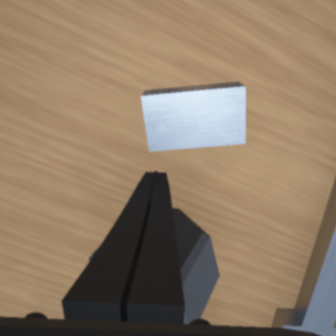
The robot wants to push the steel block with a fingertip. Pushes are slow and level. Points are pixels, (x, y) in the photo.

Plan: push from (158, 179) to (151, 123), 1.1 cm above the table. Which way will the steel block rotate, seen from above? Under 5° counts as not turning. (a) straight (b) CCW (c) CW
c

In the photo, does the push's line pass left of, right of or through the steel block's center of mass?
Left of it

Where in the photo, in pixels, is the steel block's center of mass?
(194, 116)

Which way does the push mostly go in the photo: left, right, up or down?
up
